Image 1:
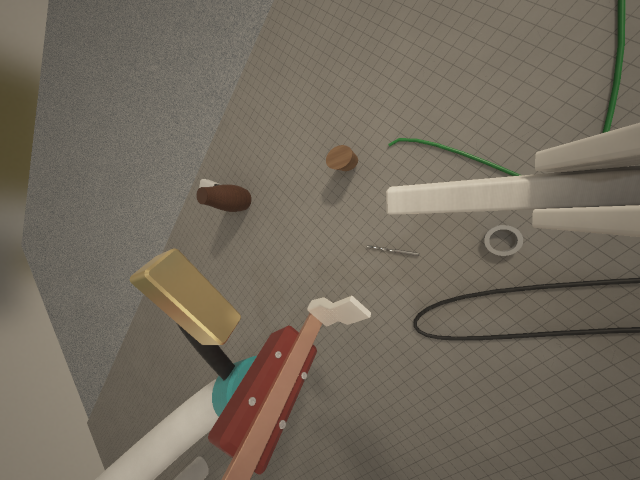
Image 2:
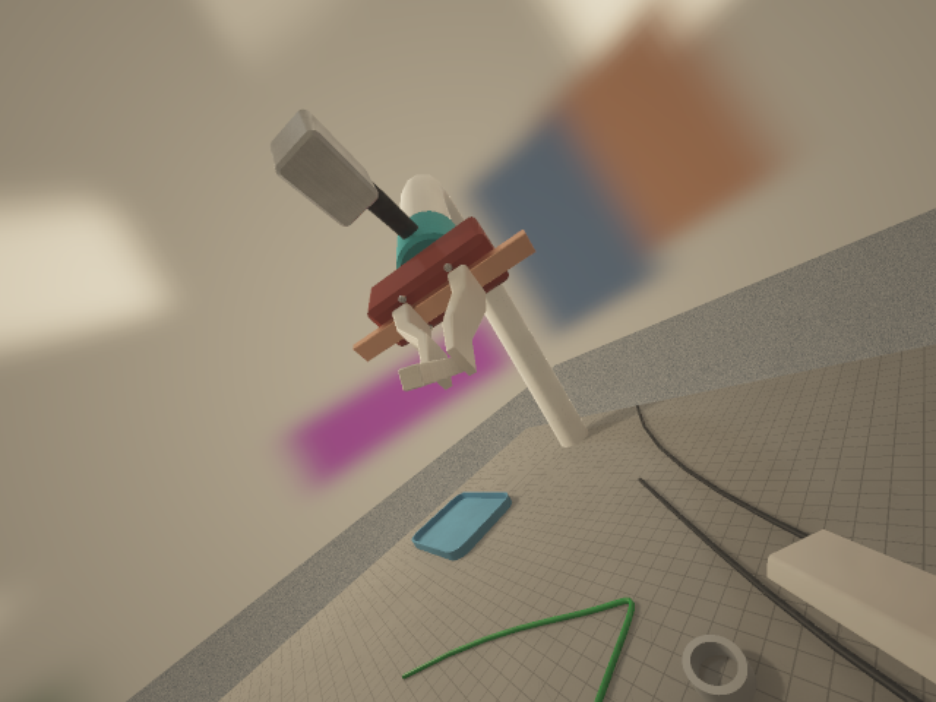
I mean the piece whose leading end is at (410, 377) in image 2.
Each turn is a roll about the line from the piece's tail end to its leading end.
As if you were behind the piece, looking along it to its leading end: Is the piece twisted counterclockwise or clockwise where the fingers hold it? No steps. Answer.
counterclockwise
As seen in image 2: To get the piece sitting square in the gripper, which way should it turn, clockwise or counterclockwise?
counterclockwise
